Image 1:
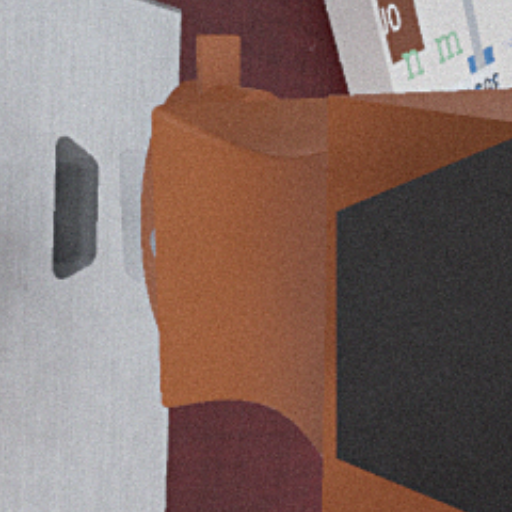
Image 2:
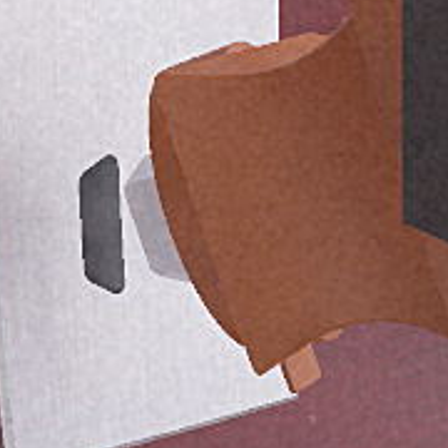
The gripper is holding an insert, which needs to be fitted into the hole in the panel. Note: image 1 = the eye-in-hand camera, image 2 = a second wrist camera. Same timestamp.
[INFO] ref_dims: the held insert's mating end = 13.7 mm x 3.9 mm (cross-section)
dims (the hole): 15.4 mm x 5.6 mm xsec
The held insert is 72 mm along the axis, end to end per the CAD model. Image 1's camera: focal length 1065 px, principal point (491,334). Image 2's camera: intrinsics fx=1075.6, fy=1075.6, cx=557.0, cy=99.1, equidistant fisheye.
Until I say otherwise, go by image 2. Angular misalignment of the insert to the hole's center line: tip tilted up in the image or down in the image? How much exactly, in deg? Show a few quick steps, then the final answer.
Tip at (148,225)
30 mm back along its center line: (374,170)
If it were straight, that would be at (366,237)
The difference has a component of 68.2 px up in the image
At about 11.82 px/mm, that's 68.2 / 11.82 = 5.8 mm
Its rear end leans asin(5.8 / 30) = 11° that way, so its tip points down in the image
Answer: Down, 11°
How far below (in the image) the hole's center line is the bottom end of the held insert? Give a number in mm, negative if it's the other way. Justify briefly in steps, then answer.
Tip at (148,225), hole at (101,225)
Gap along the axis ≈ 9.2 mm
Pushed straight in, it lands at (98,222)
Its miss has a component of 3.0 px up in the image
Scale that way ≈ 9.22 px/mm
Offset = 3.0 / 9.22 = 0.3 mm
Answer: -0.3
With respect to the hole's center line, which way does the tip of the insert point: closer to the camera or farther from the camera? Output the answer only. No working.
Closer
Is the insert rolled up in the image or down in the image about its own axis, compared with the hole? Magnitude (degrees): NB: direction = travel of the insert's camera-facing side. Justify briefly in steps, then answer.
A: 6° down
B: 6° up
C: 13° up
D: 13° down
Across its tip, its midline runs from (129,170) to (167,280)
Matched to the hole, that would run from (138,168) to (158,283)
So it's rolled about 13° down in the image
Answer: D
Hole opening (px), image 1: (76,209)
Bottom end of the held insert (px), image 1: (135,211)
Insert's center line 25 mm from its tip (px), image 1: (300,256)
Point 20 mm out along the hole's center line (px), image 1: (207,205)
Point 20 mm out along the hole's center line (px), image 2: (219,233)
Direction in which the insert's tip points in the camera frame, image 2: [-0.87, 0.23, 0.44]
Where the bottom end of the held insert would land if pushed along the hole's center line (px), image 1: (79,213)
